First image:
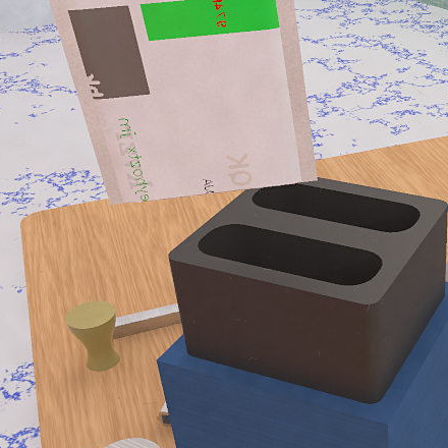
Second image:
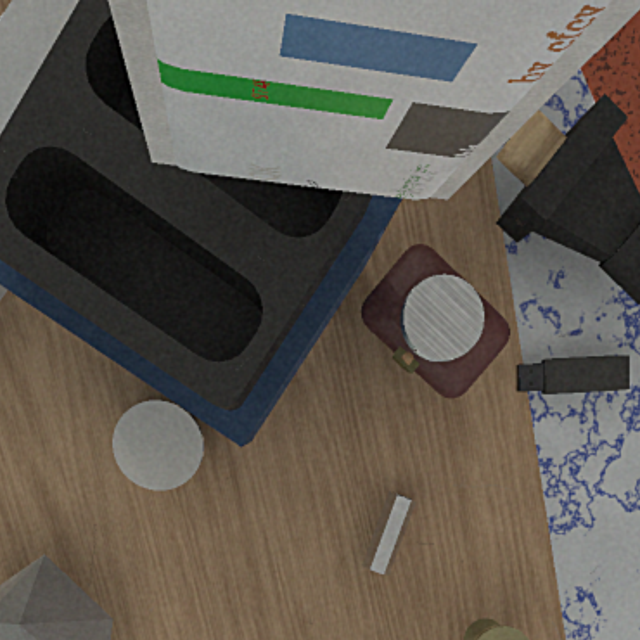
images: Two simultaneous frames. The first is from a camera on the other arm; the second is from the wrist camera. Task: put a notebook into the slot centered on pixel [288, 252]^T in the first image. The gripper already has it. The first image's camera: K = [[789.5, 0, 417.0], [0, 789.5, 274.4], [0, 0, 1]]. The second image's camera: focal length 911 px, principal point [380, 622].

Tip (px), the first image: [215, 178]
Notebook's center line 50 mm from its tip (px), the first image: [184, 32]
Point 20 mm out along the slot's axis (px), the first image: [284, 203]
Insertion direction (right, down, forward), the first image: [-0.01, 0.83, 0.55]
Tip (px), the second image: [309, 132]
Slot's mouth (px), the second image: [217, 127]
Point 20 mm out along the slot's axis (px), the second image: [212, 99]
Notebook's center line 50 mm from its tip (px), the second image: [335, 44]
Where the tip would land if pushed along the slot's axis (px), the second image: [305, 166]
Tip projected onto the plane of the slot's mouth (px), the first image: [225, 248]
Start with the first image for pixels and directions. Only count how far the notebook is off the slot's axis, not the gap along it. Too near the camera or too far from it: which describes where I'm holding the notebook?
Too far from it.
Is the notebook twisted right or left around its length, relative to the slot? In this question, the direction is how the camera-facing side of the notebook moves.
Right
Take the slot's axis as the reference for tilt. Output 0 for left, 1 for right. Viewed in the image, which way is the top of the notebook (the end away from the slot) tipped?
0
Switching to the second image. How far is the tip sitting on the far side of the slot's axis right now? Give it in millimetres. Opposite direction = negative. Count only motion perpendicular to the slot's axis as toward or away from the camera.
-9.1
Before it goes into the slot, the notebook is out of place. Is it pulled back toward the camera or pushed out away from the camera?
Pulled back
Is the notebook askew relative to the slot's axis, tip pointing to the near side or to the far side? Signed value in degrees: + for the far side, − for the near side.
0.4
